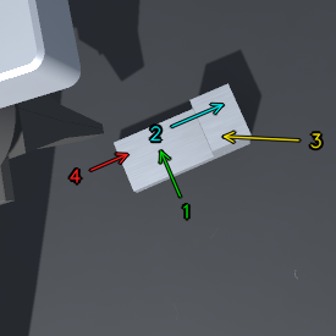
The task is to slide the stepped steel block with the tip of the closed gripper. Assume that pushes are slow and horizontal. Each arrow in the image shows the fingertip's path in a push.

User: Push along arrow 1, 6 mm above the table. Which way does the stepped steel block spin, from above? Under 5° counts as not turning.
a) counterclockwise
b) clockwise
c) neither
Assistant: b
